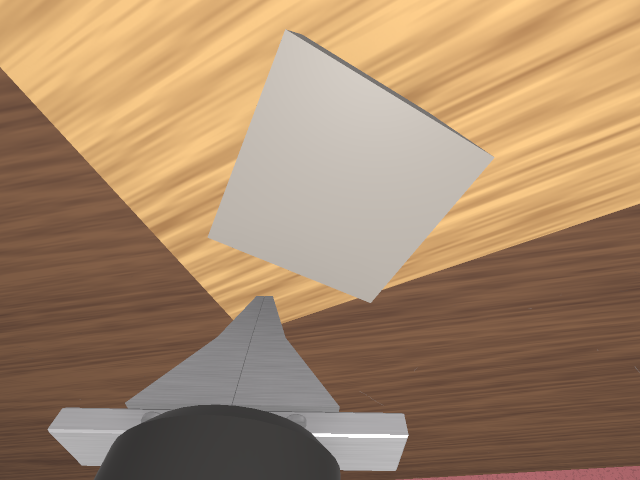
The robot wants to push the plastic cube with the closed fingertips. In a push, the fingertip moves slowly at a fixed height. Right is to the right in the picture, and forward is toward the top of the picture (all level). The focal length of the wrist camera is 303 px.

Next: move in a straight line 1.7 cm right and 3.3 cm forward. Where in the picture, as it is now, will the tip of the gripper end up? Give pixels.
[305, 236]

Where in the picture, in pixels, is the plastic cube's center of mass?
[335, 165]

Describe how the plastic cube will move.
It slides along with almost no turn.

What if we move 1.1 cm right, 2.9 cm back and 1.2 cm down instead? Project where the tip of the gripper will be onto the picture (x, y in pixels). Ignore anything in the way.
[298, 327]

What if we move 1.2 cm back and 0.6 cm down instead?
[271, 313]

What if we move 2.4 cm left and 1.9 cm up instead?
[190, 340]
